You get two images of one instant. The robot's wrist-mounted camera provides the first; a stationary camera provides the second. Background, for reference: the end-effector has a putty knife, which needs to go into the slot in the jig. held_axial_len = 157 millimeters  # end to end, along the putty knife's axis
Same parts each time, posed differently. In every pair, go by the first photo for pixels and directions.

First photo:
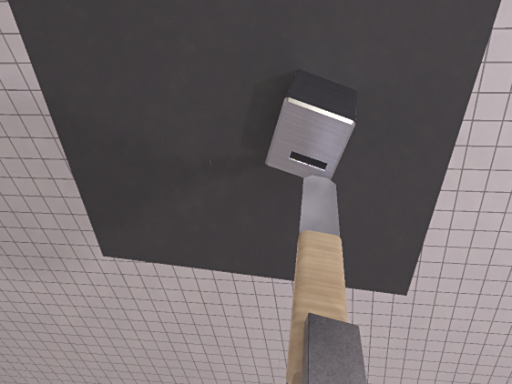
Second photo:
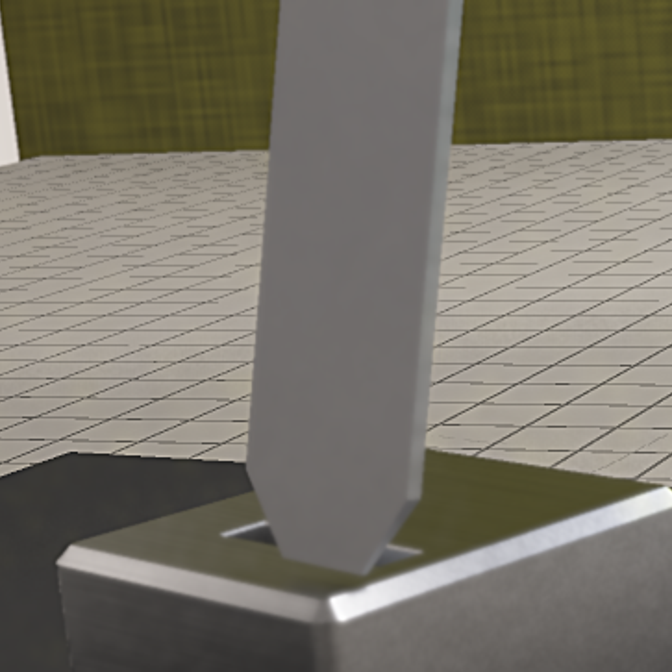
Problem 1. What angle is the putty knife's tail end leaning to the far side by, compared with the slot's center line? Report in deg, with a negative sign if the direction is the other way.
-11

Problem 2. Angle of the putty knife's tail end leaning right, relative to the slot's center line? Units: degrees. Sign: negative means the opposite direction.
+4

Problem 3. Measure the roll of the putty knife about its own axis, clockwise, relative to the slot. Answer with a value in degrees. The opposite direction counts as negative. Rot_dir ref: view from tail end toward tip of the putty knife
-7

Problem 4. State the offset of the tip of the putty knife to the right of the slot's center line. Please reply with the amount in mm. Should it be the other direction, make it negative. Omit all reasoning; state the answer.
+9.4

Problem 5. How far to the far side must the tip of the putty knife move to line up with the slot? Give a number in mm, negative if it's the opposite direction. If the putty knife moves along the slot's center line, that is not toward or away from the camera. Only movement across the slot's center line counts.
-9.7

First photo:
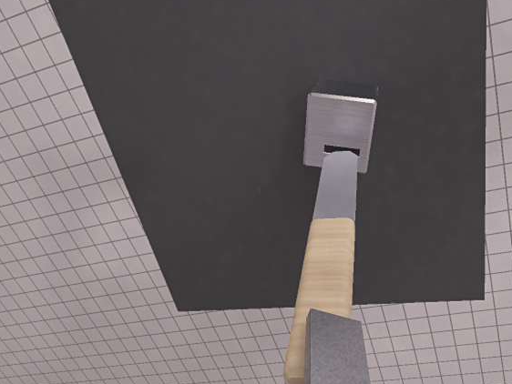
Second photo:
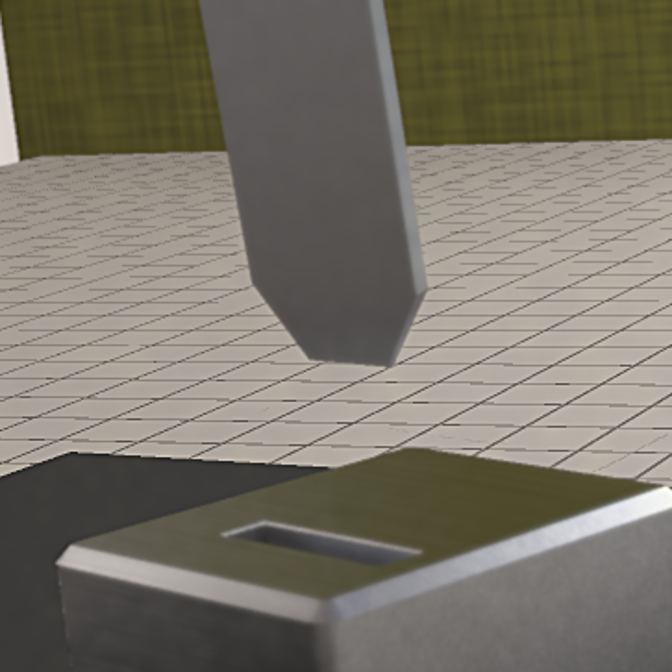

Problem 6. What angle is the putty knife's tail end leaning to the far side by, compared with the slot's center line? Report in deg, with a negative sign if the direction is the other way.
+7

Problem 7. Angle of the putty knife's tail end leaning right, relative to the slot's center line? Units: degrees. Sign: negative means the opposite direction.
+4

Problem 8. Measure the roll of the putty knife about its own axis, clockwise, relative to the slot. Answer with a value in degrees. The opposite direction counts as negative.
-11

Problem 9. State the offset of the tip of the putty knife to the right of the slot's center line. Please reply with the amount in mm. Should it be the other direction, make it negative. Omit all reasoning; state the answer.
0.0

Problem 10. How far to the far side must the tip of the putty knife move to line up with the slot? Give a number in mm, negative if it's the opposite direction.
+5.8

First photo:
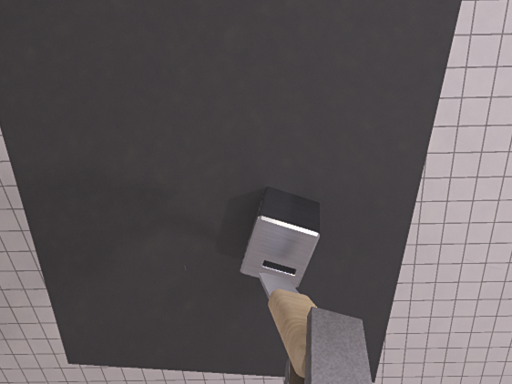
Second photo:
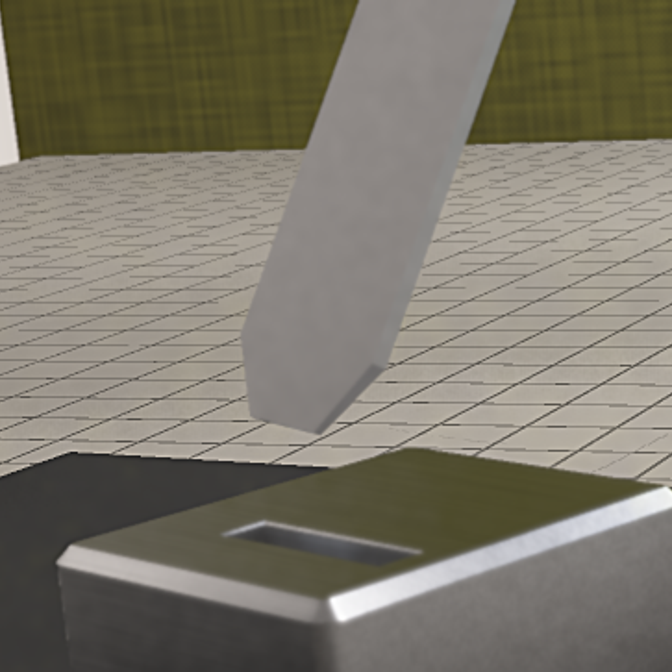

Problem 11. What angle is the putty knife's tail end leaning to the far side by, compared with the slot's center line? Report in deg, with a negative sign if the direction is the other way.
-29

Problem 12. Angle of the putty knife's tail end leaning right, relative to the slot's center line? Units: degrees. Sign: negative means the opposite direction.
+8

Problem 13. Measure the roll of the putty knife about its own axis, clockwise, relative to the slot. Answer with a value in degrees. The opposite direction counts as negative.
-1

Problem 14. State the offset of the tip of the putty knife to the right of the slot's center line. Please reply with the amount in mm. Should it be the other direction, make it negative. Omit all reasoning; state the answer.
-4.2

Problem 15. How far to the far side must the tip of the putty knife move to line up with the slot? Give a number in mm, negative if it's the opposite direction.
+1.4

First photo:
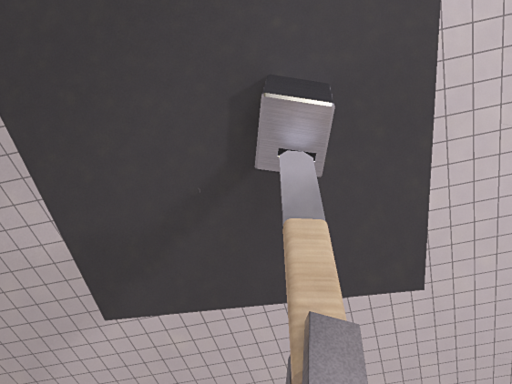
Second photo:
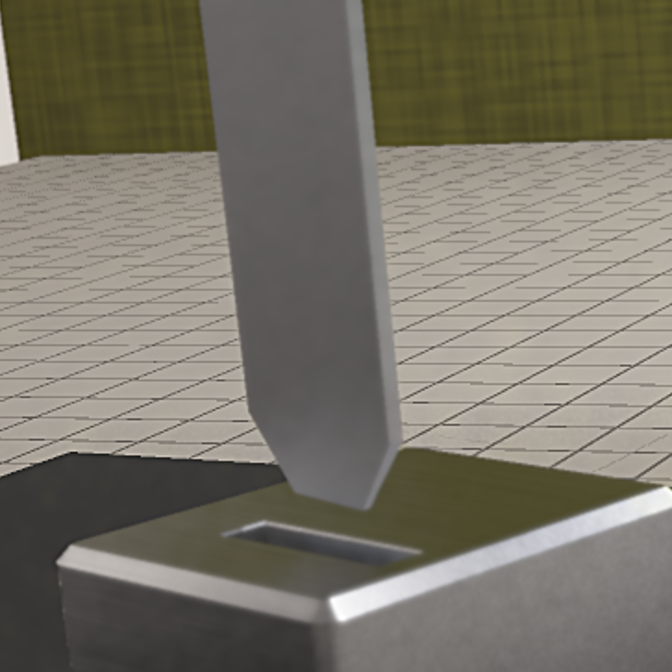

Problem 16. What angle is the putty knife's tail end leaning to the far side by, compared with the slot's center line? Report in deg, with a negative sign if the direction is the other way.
+4

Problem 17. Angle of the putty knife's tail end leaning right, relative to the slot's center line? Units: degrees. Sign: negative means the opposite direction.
+4

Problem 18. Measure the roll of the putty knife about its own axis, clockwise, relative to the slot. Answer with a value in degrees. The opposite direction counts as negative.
-2

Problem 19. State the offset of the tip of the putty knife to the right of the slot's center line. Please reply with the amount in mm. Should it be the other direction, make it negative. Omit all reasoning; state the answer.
-1.1

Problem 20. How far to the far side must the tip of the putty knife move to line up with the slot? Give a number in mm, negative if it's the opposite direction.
+3.6

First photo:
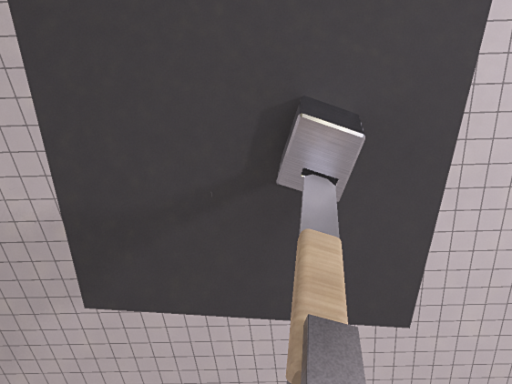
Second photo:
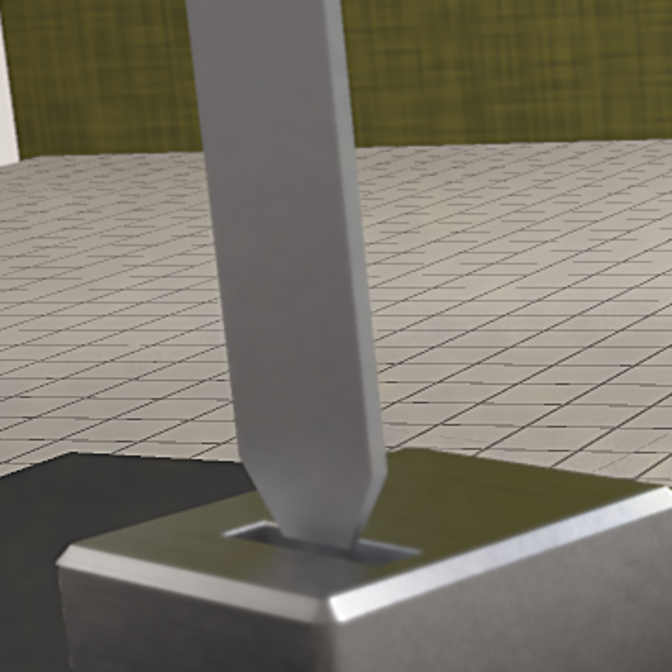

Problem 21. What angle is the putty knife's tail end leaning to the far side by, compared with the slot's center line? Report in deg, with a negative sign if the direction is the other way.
0

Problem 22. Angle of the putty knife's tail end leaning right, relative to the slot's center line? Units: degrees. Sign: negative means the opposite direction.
0

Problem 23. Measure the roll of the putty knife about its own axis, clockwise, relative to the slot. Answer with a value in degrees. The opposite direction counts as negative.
0

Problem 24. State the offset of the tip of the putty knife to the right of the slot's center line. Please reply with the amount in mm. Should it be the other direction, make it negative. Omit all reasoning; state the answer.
0.0

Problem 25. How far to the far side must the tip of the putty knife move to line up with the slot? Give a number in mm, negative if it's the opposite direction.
0.0
